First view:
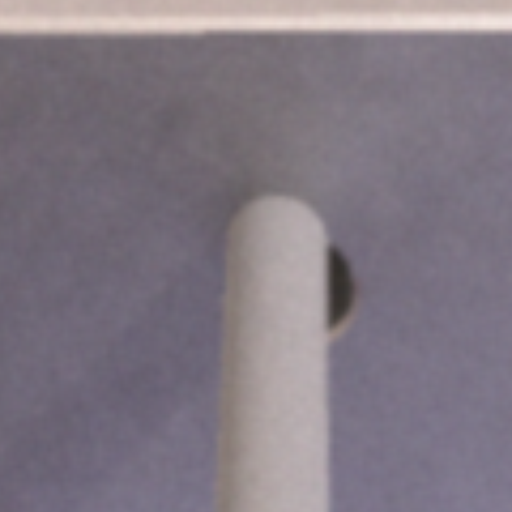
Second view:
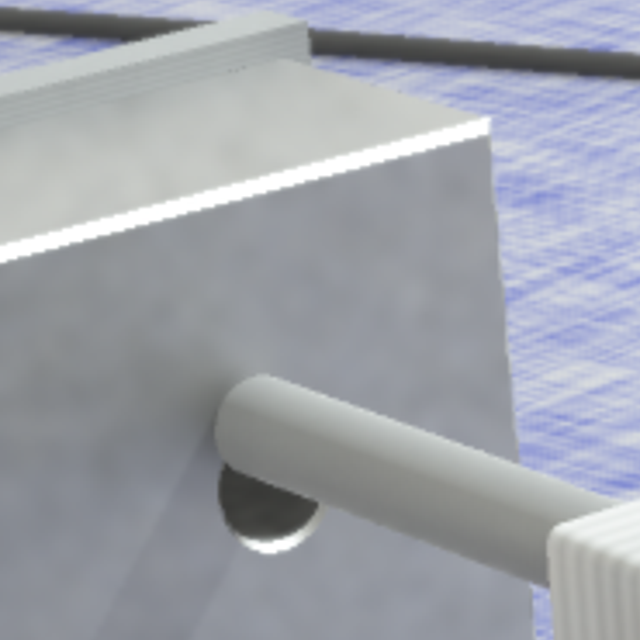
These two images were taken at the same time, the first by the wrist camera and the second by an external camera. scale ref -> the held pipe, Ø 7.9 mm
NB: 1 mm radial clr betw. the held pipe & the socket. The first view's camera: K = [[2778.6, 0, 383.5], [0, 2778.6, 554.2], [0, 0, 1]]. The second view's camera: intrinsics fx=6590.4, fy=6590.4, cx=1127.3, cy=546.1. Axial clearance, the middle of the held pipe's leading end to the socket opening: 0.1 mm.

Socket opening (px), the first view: (293, 293)
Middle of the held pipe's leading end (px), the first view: (276, 239)
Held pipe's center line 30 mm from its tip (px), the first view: (272, 447)
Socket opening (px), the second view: (277, 482)
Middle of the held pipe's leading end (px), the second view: (257, 425)
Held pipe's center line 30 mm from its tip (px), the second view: (477, 506)
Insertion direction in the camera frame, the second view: [-0.65, -0.22, 0.73]
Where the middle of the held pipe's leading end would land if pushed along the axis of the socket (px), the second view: (256, 424)
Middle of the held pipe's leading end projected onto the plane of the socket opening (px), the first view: (276, 238)
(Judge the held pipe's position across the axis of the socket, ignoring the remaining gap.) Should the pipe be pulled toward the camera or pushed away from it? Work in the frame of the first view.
pushed
